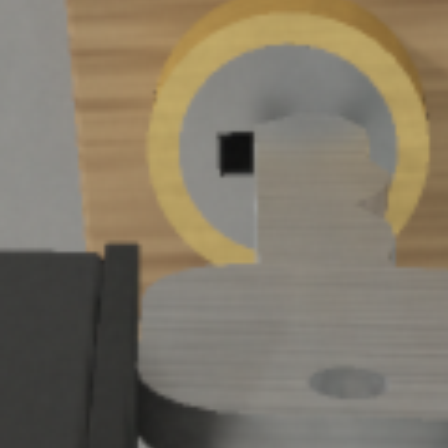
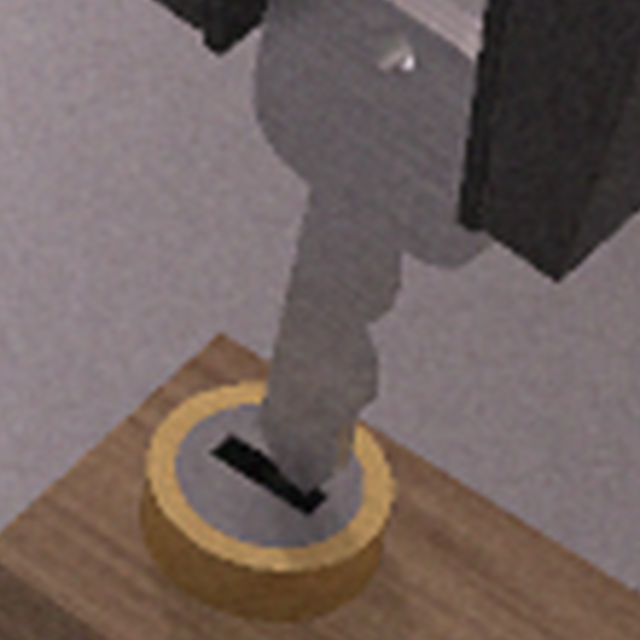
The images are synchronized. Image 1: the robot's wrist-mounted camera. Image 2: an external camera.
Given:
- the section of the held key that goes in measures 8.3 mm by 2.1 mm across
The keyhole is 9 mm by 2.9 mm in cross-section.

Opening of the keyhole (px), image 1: x=287, y=151
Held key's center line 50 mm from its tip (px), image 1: x=351, y=442
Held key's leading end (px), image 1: x=317, y=129
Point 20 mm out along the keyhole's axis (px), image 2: x=299, y=295
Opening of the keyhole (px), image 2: x=269, y=475
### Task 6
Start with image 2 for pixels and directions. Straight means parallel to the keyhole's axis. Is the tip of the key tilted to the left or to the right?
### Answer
The tip is tilted to the left.
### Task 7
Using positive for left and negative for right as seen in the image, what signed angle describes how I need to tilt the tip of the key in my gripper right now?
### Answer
-2°
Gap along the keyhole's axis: 0.2 mm
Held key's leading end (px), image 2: x=302, y=476
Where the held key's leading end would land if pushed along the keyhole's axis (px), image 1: x=317, y=128
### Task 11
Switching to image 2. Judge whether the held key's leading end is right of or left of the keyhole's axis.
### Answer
Right
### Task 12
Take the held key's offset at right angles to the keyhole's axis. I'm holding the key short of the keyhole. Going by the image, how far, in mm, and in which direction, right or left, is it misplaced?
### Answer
2.4 mm, right
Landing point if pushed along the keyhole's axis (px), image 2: x=302, y=478
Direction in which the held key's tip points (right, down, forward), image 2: [-0.02, 0.78, 0.63]
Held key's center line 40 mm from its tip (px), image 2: x=389, y=106
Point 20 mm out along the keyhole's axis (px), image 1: x=283, y=260
